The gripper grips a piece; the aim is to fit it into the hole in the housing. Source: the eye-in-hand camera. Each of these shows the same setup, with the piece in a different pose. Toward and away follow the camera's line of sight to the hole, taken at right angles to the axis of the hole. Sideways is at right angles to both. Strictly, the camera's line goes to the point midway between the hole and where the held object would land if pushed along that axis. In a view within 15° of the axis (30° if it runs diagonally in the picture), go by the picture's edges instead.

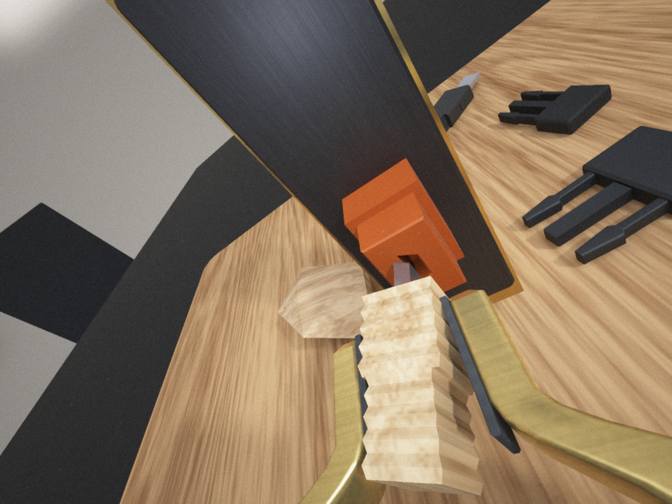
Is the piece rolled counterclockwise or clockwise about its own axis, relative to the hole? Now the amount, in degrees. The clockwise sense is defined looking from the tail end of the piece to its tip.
0°

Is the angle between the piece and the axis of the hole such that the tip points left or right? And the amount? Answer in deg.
right, 11°

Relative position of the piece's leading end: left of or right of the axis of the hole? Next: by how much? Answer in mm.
left, 1.6 mm

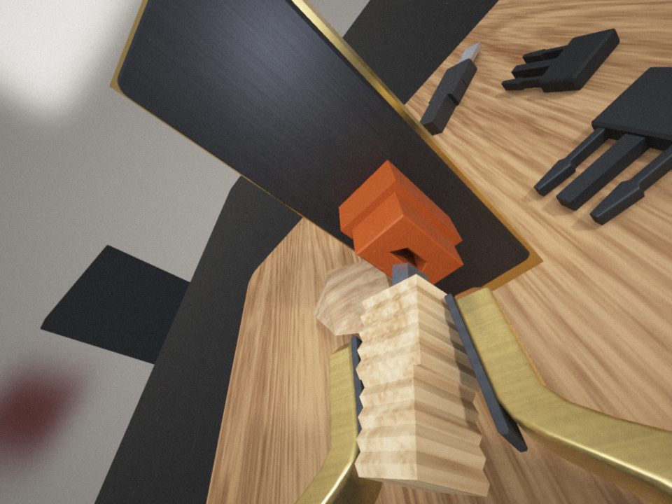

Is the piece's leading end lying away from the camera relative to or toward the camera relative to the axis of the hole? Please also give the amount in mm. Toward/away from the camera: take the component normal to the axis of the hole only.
toward, 2.3 mm

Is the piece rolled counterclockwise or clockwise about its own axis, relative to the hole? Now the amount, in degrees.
counterclockwise, 3°

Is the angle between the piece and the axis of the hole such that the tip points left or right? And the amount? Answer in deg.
right, 12°

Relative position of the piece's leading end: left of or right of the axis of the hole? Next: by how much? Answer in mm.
left, 0.4 mm

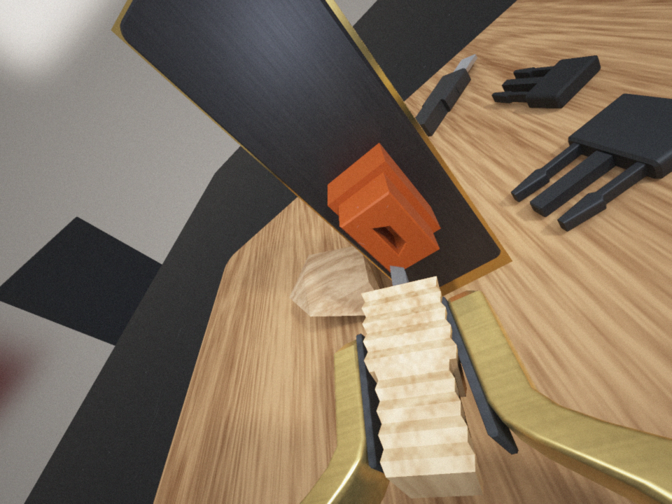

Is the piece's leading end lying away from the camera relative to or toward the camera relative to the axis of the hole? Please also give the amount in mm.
away, 1.6 mm

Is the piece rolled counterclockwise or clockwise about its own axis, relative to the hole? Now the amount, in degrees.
clockwise, 20°

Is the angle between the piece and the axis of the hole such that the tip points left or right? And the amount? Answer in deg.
right, 3°

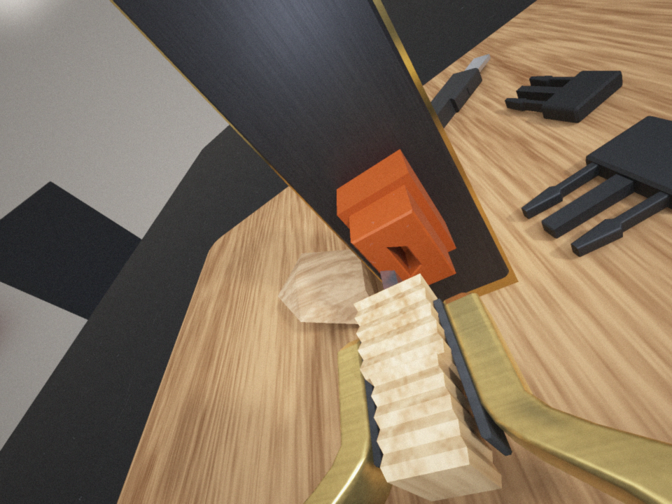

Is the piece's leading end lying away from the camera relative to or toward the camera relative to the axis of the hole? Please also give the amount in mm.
away, 2.8 mm

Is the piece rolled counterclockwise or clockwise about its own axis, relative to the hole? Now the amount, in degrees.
clockwise, 3°

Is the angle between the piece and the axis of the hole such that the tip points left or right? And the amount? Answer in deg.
left, 2°

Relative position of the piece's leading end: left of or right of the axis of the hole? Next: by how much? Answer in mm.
left, 3.3 mm

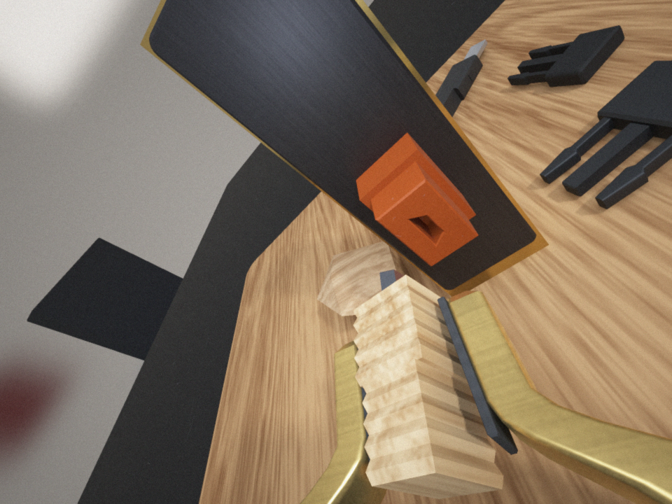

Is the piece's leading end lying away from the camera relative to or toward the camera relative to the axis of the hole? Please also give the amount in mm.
away, 0.8 mm

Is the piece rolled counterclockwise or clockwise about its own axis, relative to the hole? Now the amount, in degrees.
counterclockwise, 4°

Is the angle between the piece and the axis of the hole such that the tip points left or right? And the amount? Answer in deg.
right, 4°

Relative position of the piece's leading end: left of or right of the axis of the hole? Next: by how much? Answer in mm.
left, 9.9 mm

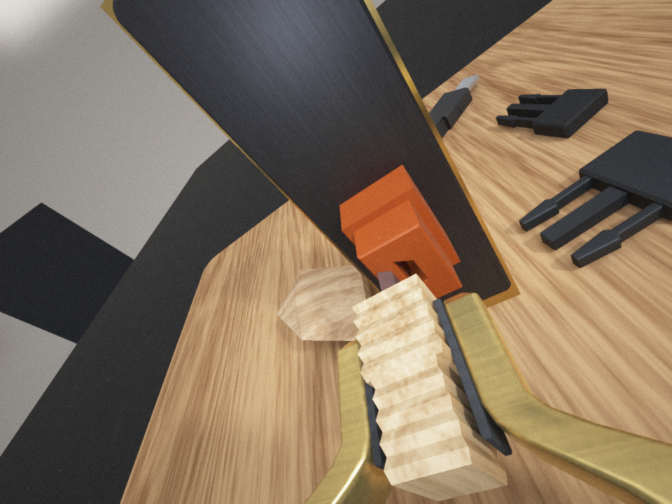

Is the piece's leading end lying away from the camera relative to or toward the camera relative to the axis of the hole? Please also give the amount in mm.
away, 0.4 mm

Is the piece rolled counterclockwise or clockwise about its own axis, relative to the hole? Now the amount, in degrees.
0°

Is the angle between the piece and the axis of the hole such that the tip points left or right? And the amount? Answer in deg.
left, 2°

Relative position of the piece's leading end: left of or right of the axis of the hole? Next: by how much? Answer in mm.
left, 4.5 mm
